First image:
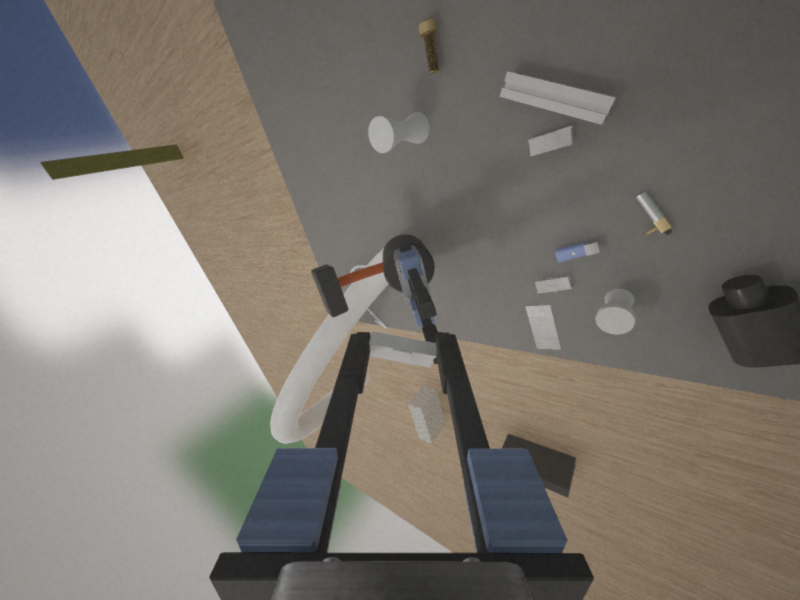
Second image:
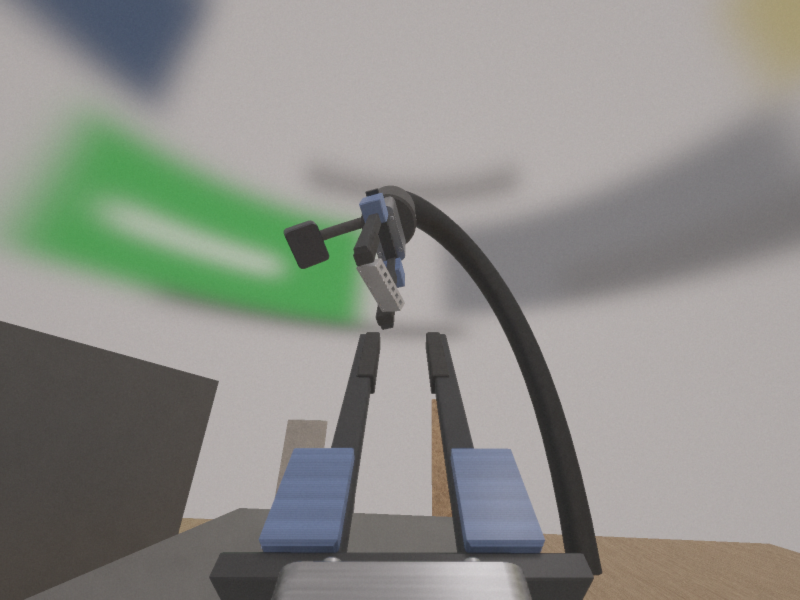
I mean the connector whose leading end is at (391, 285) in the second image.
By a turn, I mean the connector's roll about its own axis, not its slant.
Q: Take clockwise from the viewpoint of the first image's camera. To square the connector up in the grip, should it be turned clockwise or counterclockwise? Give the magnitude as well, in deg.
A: 8 deg counterclockwise
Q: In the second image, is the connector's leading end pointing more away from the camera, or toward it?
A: Toward
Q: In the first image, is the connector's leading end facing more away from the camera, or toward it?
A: Away
